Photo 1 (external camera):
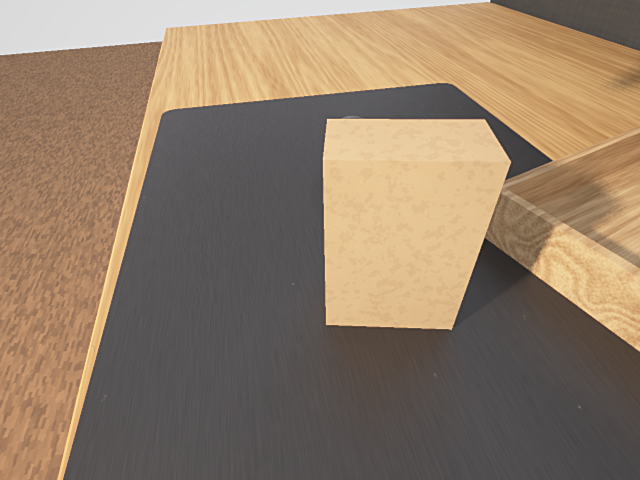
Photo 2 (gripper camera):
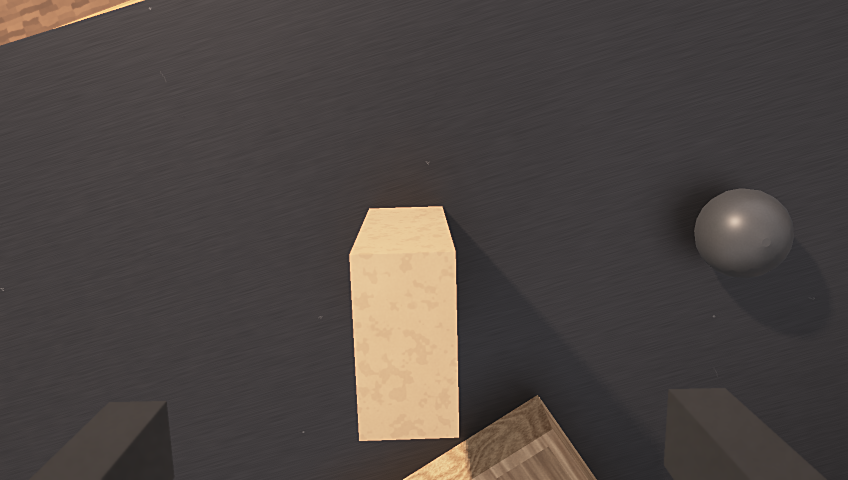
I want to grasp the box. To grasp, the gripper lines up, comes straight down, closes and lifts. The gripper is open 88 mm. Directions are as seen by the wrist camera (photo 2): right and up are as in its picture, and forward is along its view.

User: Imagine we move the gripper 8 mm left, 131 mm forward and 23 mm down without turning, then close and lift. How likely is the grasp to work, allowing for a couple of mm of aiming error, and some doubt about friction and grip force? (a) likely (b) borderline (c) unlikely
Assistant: a

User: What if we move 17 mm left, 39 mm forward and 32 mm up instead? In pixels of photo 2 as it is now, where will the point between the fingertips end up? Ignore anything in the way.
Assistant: [351, 249]

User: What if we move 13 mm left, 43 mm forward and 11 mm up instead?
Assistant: [368, 336]

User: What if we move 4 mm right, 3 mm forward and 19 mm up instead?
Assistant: [441, 320]

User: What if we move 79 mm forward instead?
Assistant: [421, 353]

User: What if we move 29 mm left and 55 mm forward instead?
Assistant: [312, 369]
